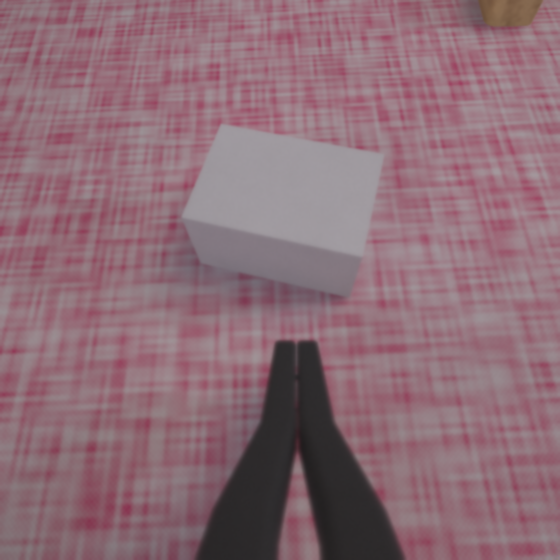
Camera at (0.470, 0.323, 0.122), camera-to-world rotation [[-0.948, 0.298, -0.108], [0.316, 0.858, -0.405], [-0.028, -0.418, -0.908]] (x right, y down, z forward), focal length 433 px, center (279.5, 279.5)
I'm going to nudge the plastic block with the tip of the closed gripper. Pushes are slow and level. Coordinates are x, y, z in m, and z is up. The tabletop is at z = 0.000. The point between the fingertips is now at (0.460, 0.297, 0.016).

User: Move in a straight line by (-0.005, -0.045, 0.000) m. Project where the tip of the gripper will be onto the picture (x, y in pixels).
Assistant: (260, 209)

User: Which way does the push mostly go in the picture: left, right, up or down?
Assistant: up

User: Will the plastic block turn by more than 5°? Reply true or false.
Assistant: true

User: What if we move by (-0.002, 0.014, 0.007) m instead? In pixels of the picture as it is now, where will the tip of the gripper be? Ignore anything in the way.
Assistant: (325, 404)

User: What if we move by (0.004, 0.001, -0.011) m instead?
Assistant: (284, 374)

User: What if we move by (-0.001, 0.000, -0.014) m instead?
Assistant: (298, 369)
